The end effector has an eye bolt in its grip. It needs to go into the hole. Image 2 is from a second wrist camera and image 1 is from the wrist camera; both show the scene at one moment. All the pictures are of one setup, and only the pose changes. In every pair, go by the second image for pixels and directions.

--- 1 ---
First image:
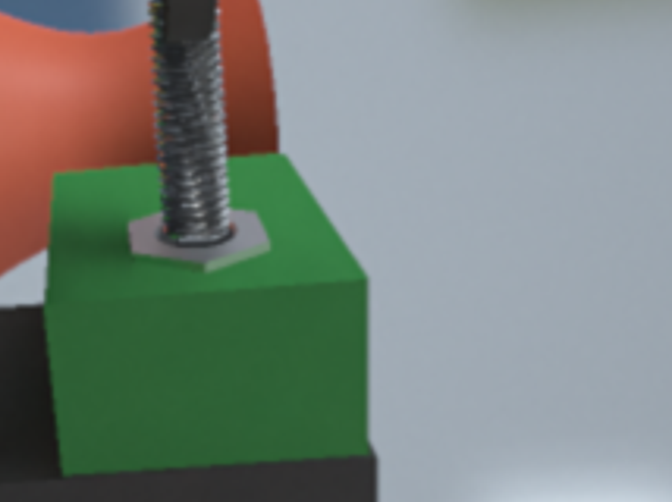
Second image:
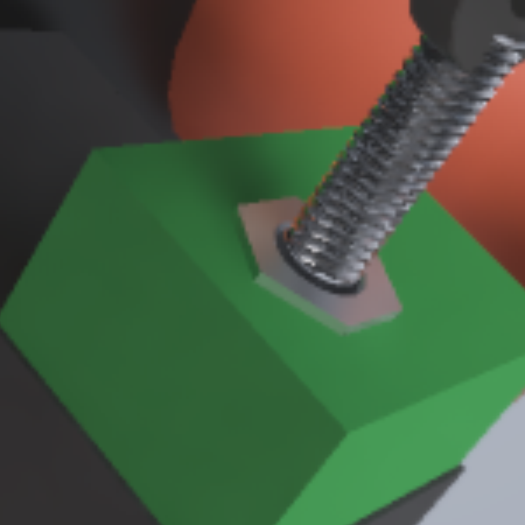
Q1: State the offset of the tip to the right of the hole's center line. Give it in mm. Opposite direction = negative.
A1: 0.0
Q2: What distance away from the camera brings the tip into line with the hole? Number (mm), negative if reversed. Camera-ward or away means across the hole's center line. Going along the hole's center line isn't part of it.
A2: 0.0
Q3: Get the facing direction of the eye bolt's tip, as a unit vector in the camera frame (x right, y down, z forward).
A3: [-0.53, 0.72, 0.45]

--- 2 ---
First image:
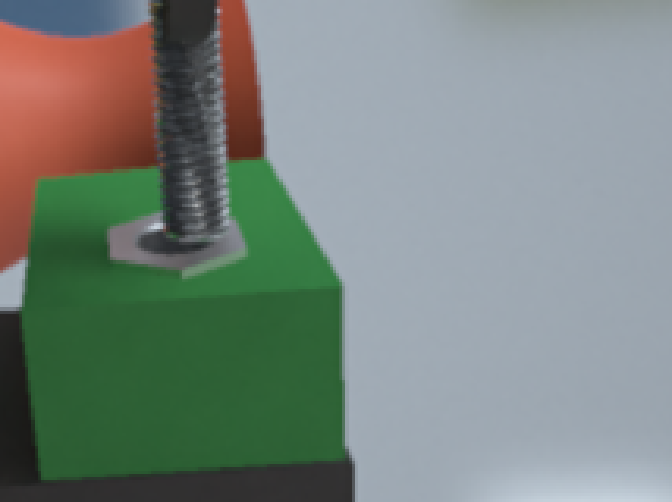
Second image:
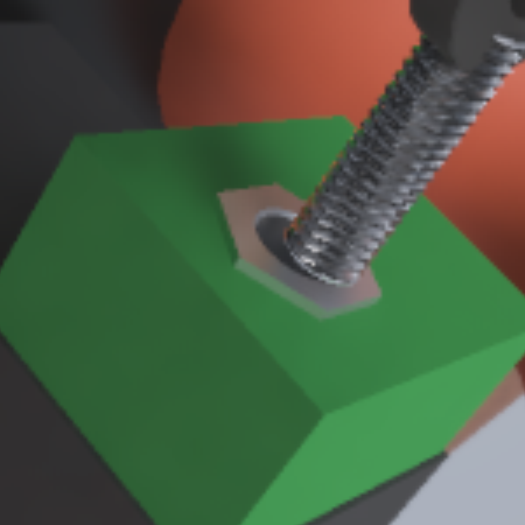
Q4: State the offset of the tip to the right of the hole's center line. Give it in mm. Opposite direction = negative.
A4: 2.7
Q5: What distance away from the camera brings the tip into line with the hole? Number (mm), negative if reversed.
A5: 1.6
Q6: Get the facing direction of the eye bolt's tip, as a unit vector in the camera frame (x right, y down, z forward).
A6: [-0.53, 0.72, 0.45]

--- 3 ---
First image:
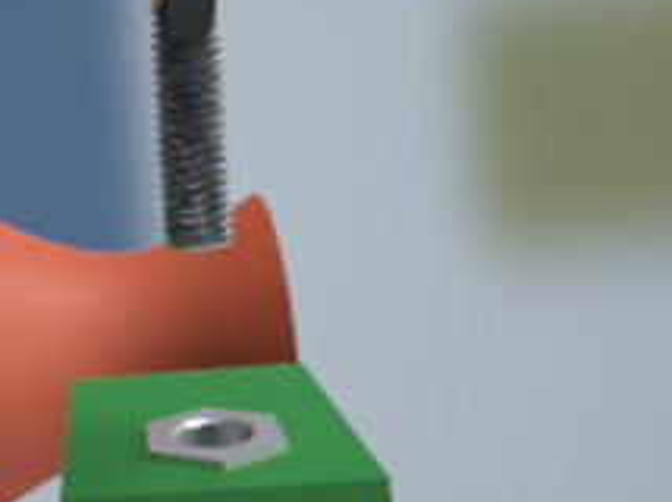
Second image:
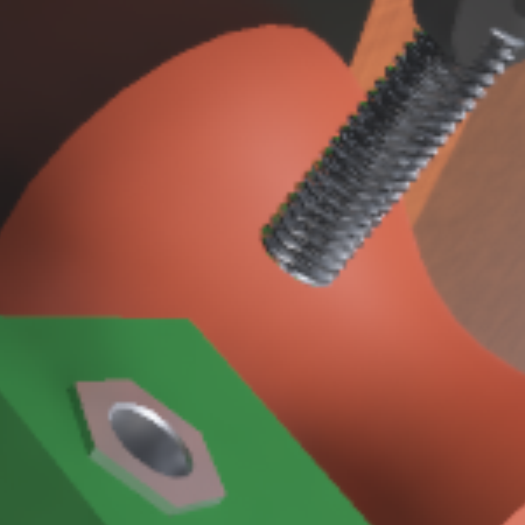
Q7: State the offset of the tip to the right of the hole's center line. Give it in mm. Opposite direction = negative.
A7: -1.2
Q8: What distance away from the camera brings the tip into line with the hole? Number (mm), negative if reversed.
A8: 2.5
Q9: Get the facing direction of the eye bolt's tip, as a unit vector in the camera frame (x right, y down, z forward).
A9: [-0.59, 0.73, 0.35]

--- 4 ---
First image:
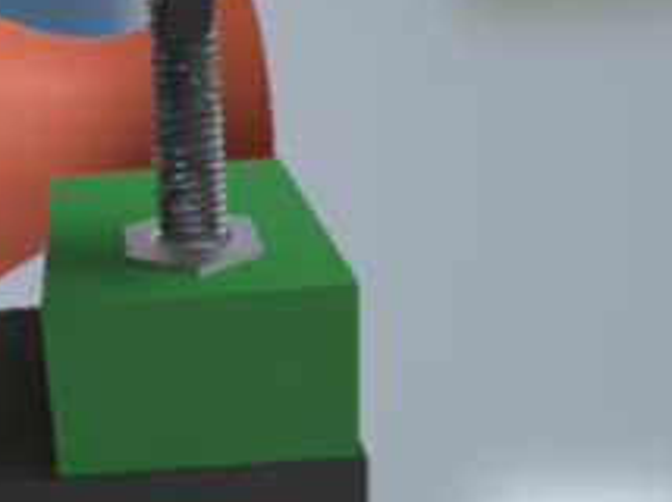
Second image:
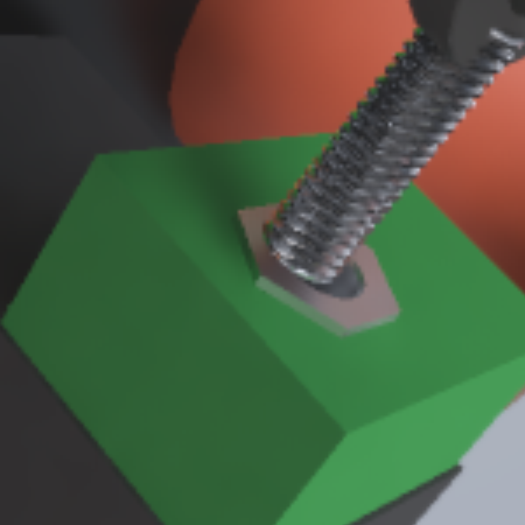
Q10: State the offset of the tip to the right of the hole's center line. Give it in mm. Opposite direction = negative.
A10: -2.6
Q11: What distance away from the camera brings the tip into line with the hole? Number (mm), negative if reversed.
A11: 5.1
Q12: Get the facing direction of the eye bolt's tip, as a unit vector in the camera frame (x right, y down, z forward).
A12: [-0.59, 0.71, 0.38]

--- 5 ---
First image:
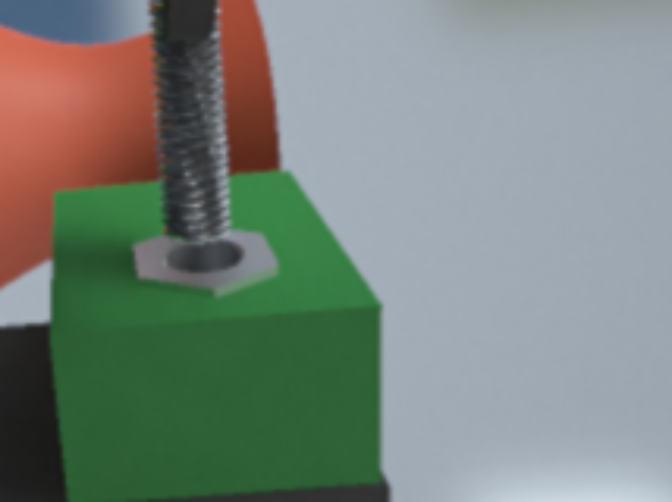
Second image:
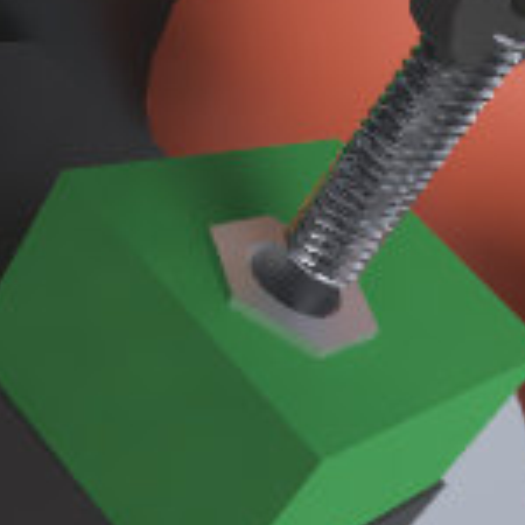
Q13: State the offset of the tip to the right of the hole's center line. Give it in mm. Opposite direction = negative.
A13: 0.8
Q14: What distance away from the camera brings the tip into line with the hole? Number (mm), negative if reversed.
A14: -3.0
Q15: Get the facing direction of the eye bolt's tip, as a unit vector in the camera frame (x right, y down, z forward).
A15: [-0.54, 0.72, 0.44]

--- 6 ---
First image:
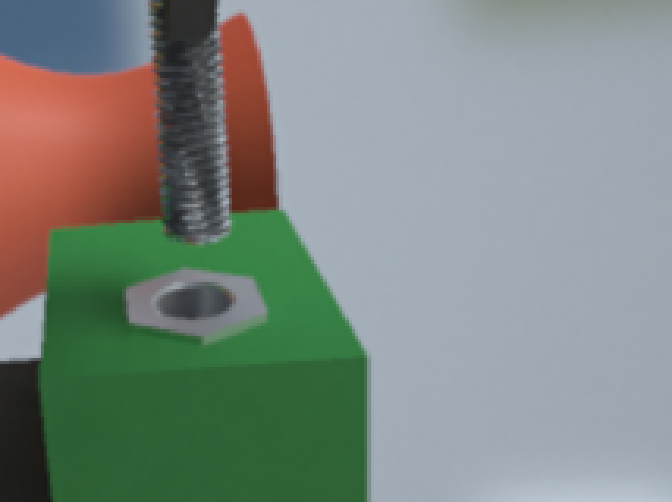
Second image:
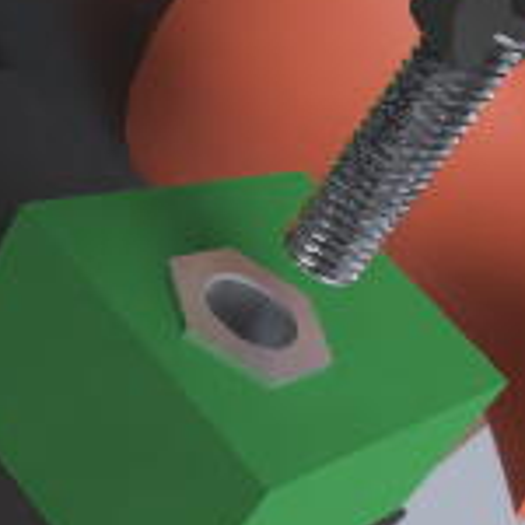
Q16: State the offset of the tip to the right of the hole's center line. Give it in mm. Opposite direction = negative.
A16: 2.8
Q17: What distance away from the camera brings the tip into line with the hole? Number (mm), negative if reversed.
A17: -2.8
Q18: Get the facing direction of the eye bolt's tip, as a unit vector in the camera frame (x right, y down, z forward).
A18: [-0.53, 0.72, 0.44]
